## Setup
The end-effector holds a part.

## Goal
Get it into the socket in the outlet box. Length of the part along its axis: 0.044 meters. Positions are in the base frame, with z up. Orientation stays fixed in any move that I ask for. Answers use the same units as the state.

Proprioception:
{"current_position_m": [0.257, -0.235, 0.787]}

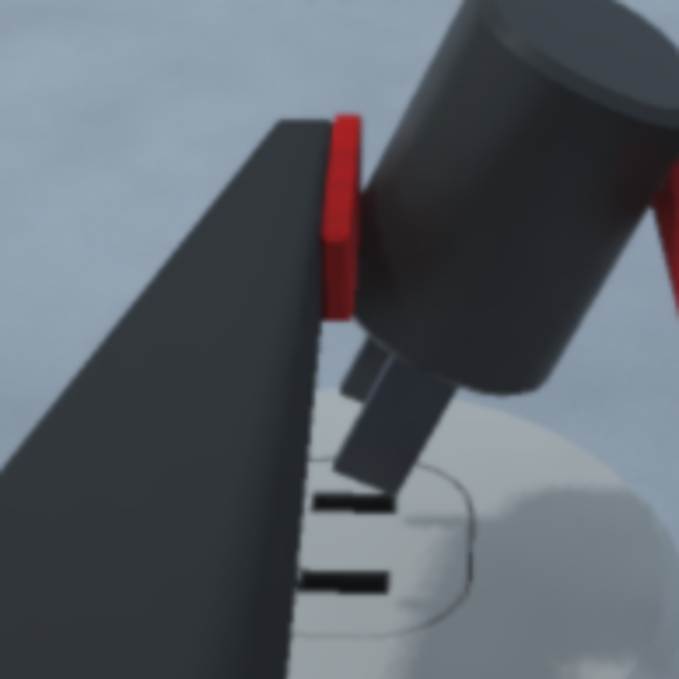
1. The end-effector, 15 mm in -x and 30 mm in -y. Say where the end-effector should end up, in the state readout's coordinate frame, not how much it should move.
[0.242, -0.265, 0.787]
